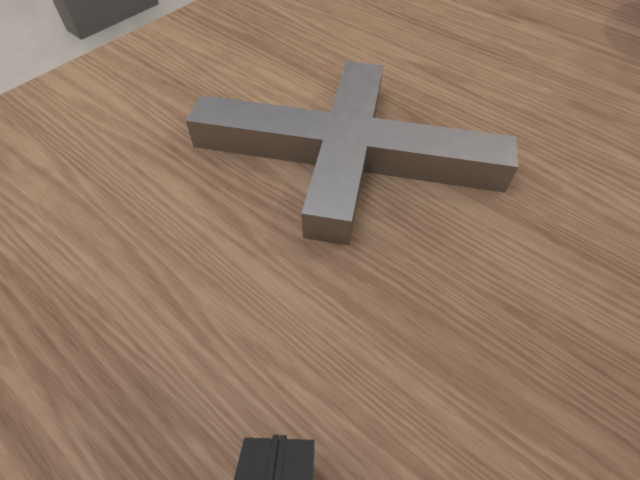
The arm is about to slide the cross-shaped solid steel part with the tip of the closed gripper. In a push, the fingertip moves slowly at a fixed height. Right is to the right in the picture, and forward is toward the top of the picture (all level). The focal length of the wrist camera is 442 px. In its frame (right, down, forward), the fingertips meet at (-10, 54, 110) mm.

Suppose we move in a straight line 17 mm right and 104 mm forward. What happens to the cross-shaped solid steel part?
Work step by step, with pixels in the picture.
The push goes from (280, 455) to (339, 161).
In the picture, it goes mostly up.
The center of mass is at (347, 142).
The push's line passes through the center of mass.
Pushing up, through the center of mass, slides it with almost no turn.
Answer: It slides along with almost no turn.
